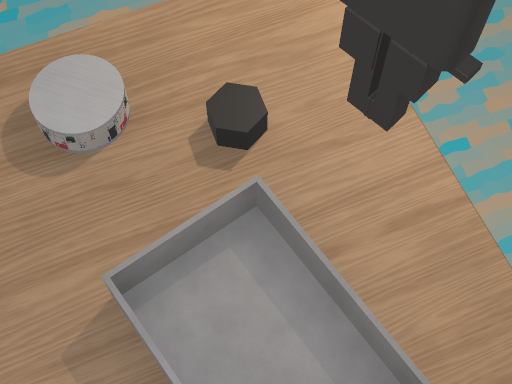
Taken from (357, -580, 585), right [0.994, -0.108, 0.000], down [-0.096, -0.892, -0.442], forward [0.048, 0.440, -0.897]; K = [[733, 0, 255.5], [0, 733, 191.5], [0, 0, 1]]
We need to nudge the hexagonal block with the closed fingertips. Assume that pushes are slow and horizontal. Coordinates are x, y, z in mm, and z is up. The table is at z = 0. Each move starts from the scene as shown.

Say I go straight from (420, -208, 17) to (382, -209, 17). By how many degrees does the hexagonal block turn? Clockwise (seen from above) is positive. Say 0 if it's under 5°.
-29

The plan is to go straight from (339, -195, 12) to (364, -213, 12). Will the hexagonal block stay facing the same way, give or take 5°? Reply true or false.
true

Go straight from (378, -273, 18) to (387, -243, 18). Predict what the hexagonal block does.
It slides, and turns counterclockwise by about 10° (seen from above).

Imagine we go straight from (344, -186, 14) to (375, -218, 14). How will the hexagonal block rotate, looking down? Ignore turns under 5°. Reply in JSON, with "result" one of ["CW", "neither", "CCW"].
{"result": "neither"}

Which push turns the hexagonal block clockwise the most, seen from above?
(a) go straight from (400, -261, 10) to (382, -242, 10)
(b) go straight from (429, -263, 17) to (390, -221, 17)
(a)

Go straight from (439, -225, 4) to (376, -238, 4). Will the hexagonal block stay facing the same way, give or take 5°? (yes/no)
no

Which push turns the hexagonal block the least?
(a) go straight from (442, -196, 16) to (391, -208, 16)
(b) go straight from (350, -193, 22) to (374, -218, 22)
(b)

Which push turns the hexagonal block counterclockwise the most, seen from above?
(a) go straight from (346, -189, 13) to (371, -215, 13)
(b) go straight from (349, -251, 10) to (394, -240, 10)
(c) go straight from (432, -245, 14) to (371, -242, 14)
(b)
